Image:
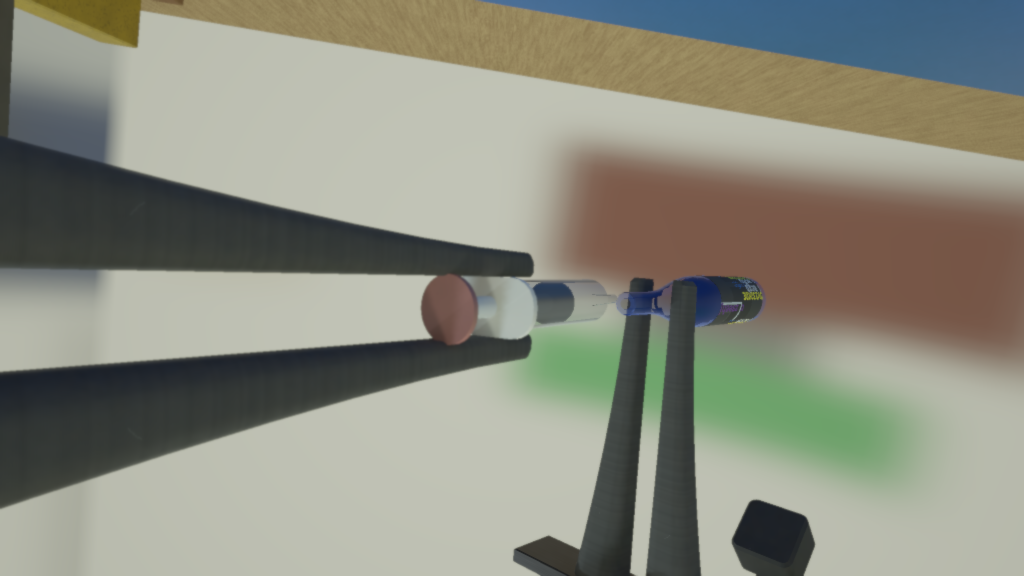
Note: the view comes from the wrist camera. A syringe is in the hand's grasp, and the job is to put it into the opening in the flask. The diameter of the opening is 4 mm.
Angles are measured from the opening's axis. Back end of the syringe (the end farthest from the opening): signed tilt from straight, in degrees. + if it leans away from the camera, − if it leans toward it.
-8°

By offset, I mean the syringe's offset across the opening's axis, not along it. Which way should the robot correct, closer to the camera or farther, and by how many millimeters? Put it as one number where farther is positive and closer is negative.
+1.1 mm

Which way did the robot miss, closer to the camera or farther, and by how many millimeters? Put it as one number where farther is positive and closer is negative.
-1.1 mm

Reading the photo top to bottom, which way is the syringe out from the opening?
Toward the top

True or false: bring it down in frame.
True

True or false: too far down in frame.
False
